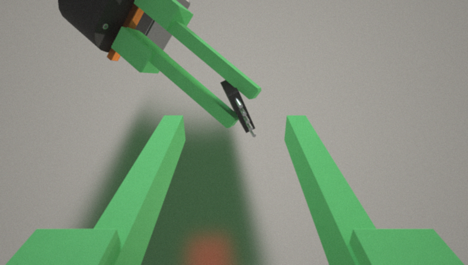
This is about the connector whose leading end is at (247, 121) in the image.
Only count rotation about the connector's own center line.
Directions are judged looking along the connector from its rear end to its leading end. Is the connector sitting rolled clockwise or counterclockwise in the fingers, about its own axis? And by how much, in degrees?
30 degrees counterclockwise
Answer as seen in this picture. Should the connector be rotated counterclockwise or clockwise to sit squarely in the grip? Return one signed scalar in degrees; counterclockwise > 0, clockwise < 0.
30
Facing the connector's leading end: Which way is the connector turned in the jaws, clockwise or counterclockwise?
clockwise
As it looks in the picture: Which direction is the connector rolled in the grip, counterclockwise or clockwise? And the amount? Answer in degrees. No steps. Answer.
30 degrees clockwise
